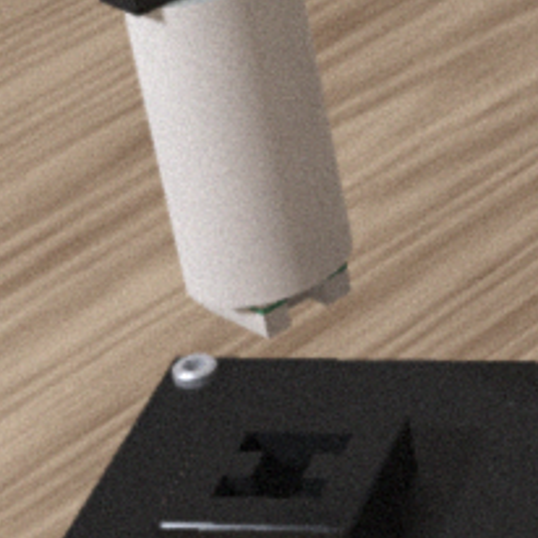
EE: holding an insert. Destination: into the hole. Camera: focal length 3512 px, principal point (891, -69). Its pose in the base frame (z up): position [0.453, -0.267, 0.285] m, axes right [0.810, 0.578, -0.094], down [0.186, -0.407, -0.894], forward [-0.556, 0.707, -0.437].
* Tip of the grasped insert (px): (278, 301)
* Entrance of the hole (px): (282, 464)
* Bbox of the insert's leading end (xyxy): [214, 266, 342, 338]
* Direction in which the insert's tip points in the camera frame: [0.11, 0.90, 0.42]
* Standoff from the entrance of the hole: 19.0 mm
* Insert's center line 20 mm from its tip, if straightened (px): (252, 175)
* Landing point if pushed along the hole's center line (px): (301, 417)
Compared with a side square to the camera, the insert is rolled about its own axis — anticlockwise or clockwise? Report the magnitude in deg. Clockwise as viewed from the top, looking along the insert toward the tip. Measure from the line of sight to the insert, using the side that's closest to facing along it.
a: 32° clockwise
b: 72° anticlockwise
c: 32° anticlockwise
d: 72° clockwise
c
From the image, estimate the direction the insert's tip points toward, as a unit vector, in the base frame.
[0.02, 0.00, -1.00]
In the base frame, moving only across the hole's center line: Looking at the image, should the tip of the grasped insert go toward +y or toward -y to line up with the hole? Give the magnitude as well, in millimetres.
9.7 mm -y
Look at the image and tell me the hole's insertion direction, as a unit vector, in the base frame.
[0.00, 0.00, -1.00]
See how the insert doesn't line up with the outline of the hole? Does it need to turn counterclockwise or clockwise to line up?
counterclockwise
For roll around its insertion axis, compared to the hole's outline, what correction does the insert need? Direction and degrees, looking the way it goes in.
Counterclockwise 33°
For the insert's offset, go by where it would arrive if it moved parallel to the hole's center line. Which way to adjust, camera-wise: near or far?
Near.
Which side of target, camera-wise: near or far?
Far.
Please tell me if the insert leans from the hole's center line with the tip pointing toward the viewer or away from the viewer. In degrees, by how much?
1° toward
